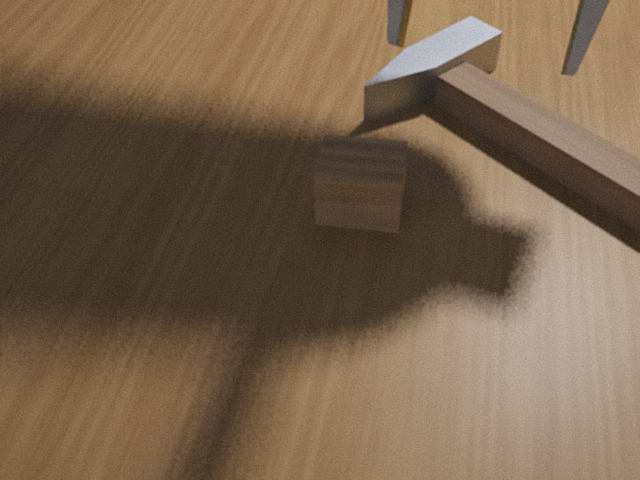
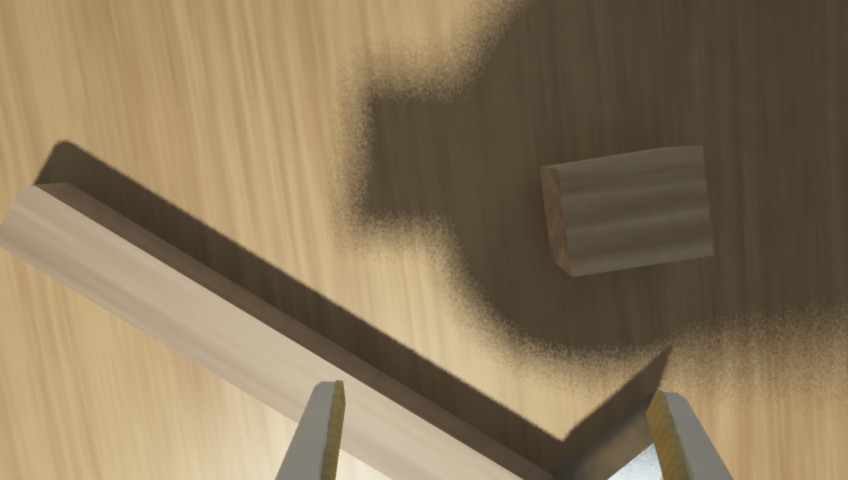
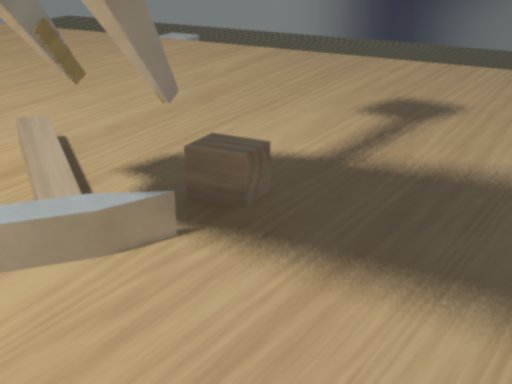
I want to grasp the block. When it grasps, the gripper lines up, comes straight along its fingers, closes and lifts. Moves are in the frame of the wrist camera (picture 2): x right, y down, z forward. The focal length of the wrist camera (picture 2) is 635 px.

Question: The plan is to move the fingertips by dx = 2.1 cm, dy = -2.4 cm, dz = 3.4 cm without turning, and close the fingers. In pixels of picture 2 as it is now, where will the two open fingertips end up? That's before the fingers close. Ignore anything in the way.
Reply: [442, 268] and [684, 275]

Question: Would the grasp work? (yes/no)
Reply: no

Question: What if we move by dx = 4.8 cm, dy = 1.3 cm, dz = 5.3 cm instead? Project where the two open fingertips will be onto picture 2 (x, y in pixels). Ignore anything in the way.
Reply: [533, 391] and [750, 398]

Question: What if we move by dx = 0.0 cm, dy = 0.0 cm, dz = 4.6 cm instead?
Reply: [365, 352] and [591, 359]
